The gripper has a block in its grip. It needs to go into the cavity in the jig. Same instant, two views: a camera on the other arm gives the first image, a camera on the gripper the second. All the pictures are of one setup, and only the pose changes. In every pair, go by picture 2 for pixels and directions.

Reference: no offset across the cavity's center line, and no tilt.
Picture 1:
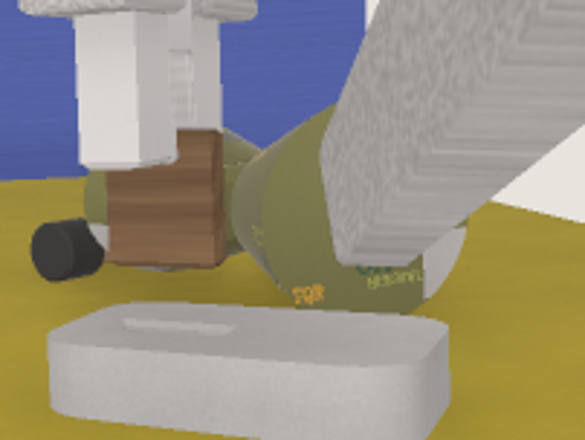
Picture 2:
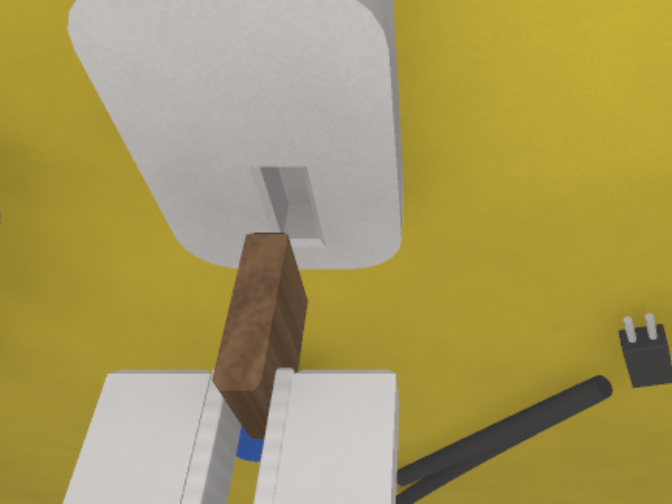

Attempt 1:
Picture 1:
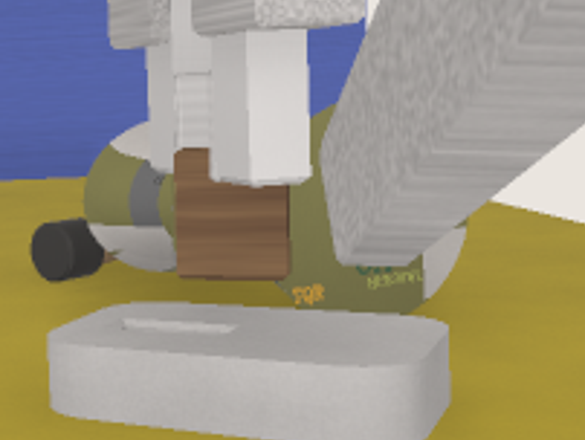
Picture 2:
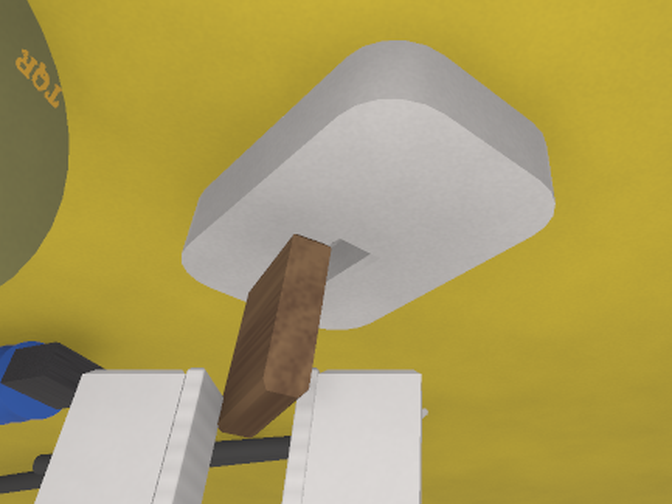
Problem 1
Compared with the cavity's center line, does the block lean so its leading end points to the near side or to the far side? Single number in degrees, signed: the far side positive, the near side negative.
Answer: 1
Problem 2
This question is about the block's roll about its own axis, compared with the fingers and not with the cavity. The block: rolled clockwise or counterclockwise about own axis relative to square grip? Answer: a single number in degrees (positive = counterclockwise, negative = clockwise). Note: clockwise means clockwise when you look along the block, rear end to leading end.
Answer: -32
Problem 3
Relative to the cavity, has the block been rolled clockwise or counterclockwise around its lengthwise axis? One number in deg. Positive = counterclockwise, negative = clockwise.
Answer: 12
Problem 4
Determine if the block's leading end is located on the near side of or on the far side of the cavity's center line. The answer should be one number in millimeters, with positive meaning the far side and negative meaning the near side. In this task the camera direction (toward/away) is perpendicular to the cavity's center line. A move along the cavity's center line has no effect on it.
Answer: -12.3

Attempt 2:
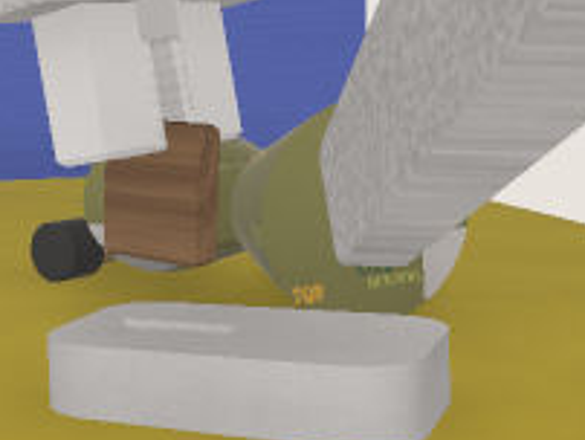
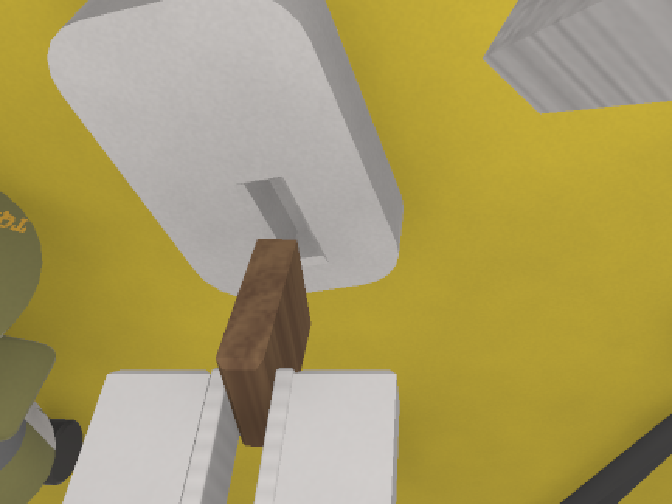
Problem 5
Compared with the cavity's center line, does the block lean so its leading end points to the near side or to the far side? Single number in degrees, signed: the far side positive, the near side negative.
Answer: 5
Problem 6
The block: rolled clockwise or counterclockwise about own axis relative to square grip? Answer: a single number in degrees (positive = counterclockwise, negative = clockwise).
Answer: 0
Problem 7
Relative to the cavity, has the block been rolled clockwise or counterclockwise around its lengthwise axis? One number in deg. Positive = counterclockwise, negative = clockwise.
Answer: -14
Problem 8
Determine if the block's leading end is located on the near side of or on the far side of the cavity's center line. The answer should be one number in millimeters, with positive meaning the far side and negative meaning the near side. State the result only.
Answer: -1.7

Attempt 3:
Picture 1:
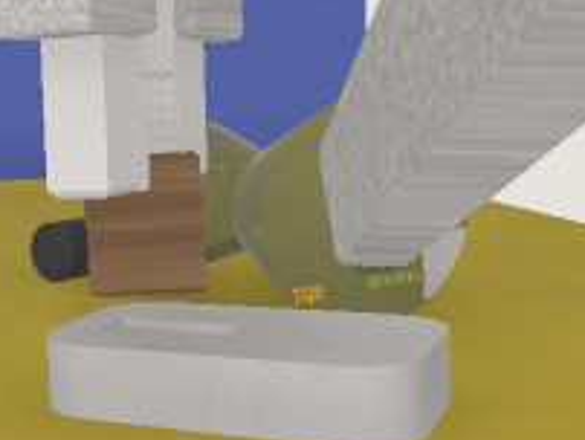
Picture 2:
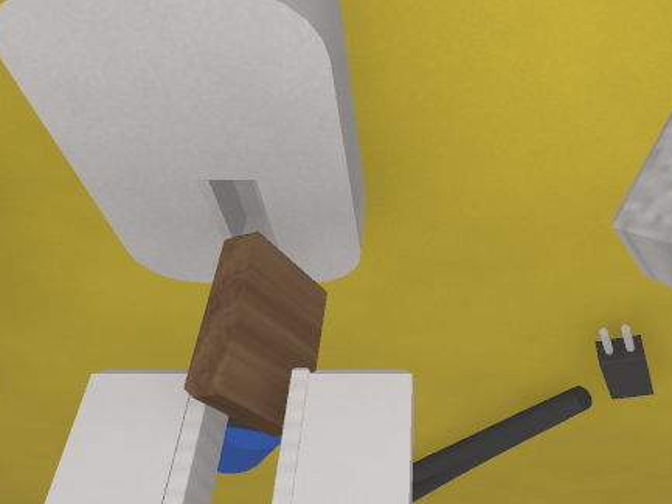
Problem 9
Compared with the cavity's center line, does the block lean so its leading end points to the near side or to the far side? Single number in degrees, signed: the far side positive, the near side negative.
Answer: -3
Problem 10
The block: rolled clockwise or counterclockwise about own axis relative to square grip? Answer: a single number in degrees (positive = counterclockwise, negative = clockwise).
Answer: 23
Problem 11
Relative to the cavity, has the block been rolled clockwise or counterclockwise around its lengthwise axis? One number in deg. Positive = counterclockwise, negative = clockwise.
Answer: 23
